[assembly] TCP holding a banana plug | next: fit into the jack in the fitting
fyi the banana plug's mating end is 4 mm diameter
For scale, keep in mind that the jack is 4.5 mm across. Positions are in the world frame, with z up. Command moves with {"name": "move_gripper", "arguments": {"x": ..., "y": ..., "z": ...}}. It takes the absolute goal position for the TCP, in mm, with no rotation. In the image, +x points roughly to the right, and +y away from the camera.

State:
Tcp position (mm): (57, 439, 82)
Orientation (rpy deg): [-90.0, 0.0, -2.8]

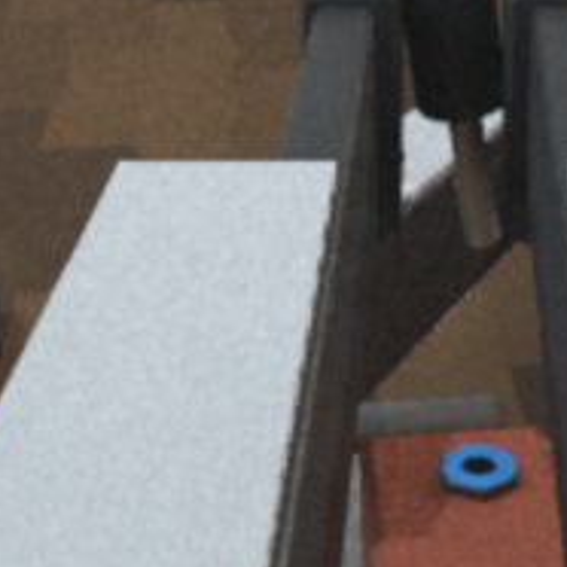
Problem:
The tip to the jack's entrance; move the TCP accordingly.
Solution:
{"name": "move_gripper", "arguments": {"x": 57, "y": 445, "z": 49}}
